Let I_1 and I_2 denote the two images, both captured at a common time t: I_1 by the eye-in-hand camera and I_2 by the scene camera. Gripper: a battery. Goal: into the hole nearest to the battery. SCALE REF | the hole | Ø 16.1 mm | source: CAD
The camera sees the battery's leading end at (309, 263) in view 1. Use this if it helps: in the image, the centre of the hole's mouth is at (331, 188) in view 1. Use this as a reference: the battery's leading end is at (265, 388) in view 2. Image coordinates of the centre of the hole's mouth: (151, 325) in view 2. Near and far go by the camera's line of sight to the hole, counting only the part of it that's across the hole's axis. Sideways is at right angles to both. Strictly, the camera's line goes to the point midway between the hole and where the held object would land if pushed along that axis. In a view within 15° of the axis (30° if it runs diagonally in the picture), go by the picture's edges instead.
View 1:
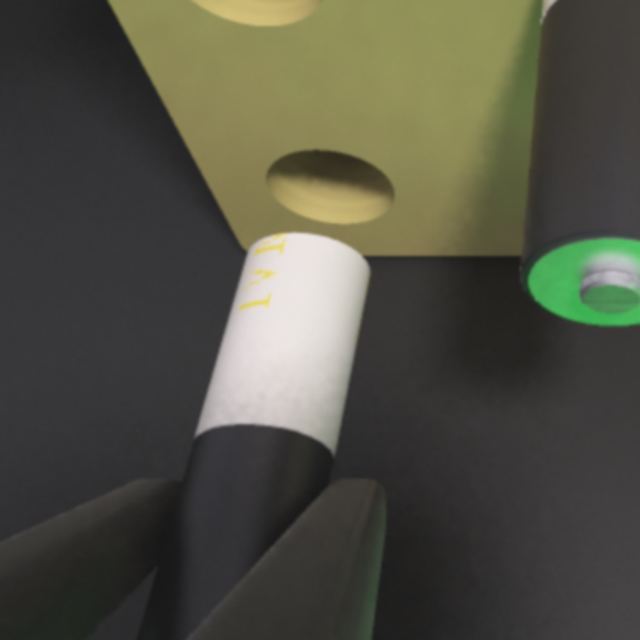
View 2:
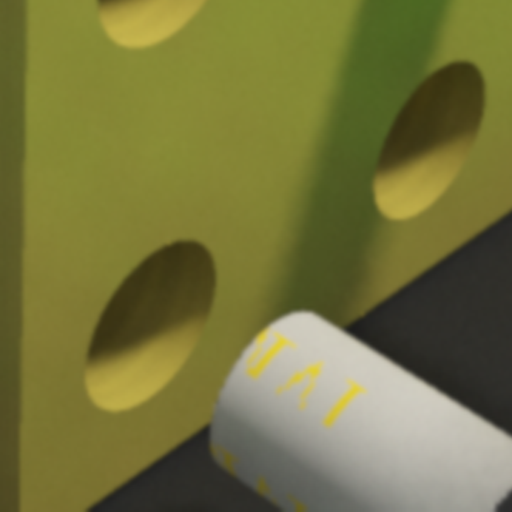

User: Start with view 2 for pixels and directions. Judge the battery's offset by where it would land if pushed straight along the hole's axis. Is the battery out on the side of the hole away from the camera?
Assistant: No

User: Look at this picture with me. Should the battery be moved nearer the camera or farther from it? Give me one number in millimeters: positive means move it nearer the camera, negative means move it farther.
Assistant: -0.9 mm

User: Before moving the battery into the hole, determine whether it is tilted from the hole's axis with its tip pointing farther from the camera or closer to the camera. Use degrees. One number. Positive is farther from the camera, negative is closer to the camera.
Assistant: 0

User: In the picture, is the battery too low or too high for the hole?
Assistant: It's too high in the picture.

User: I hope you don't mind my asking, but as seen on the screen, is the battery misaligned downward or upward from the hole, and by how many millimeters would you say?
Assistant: Upward, 0.9 mm
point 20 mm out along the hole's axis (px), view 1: (297, 329)
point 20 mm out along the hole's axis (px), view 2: (345, 454)
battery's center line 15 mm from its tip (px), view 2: (421, 491)
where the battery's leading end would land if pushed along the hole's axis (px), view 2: (152, 313)
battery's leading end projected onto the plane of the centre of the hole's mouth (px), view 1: (329, 182)
